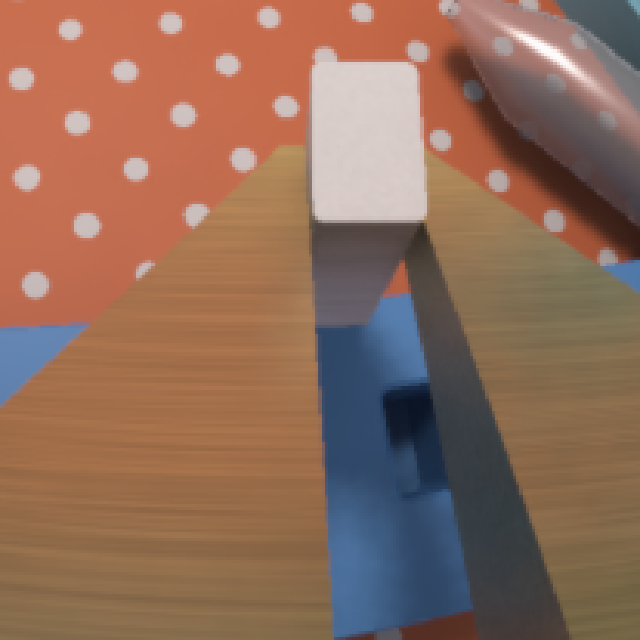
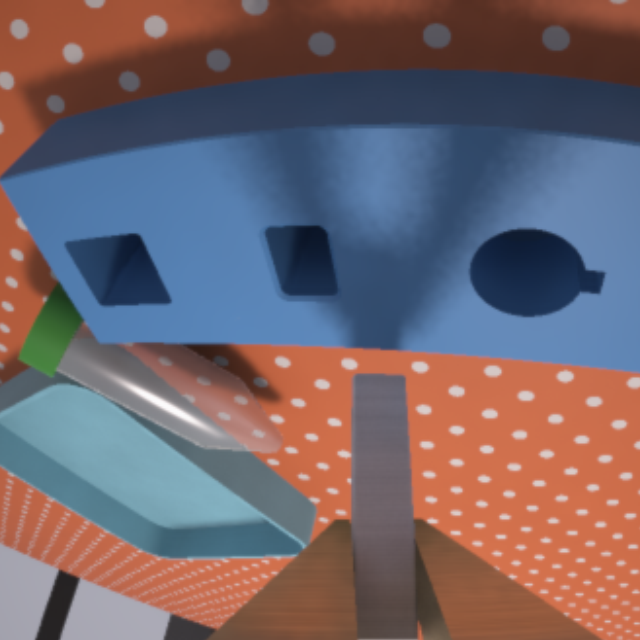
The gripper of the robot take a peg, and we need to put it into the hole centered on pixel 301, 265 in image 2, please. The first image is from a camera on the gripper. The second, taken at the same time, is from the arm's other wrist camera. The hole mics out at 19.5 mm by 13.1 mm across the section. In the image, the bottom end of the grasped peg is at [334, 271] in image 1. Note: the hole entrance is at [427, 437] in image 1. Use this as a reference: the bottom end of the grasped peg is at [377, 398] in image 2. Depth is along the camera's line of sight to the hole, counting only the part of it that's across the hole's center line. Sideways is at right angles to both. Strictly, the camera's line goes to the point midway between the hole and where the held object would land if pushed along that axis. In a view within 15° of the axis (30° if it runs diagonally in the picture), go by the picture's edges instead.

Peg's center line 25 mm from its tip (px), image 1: [345, 227]
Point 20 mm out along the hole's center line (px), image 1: [470, 426]
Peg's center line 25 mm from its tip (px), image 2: [379, 496]
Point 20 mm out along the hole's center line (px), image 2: [277, 333]
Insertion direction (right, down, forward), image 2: [0.19, -0.86, 0.48]
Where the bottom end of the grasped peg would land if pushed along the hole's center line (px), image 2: [384, 357]
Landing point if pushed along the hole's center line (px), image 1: [317, 289]
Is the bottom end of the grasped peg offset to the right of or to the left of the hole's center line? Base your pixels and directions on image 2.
Right
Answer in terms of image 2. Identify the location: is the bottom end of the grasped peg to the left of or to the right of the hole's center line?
Right
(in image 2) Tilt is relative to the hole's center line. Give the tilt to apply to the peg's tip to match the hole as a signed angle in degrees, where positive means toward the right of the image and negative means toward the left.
+10°
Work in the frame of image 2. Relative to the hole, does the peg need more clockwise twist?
No.
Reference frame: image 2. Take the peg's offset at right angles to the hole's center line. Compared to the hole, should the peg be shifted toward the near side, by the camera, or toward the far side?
Toward the near side, 23 mm.
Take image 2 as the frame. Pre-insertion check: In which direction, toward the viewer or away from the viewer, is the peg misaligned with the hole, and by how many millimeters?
Away from the viewer, 23 mm
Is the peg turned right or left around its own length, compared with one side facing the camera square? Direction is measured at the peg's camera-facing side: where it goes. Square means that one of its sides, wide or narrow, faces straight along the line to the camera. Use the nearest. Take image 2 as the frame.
Right
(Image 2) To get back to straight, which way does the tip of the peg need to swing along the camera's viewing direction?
Toward the camera
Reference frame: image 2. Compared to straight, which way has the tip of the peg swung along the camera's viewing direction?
Away from the camera
